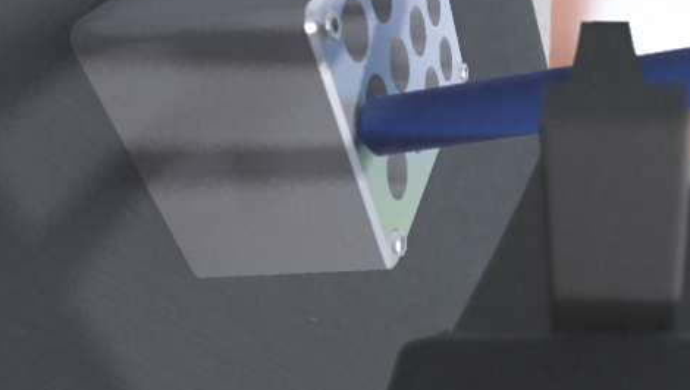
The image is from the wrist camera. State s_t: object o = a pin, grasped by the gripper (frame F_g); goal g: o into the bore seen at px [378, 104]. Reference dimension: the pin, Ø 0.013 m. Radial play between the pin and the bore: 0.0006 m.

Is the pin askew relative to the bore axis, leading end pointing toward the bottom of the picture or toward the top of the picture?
Down
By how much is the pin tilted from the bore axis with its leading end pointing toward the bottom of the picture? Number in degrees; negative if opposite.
5
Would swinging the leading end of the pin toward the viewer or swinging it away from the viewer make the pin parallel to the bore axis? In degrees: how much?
Toward, 5 deg
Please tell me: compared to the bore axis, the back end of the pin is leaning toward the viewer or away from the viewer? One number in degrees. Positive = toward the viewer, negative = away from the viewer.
5
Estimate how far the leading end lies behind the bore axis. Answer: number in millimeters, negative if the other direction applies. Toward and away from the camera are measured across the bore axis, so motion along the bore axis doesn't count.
-8.2
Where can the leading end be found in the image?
(368, 128)
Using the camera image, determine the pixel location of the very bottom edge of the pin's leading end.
(371, 148)
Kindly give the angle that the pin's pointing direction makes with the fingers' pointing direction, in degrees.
87 deg
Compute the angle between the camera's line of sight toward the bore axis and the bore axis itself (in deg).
69 deg
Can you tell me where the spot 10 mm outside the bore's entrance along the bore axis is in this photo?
(420, 101)
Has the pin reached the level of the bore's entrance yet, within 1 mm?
Yes
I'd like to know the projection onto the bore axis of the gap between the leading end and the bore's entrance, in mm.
0.7 mm
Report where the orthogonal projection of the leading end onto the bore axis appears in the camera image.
(380, 104)
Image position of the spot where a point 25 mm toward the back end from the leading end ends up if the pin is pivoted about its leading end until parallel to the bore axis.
(481, 121)
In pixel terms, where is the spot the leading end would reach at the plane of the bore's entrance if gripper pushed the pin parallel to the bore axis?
(365, 128)
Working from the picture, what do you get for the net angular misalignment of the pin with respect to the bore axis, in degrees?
7 deg
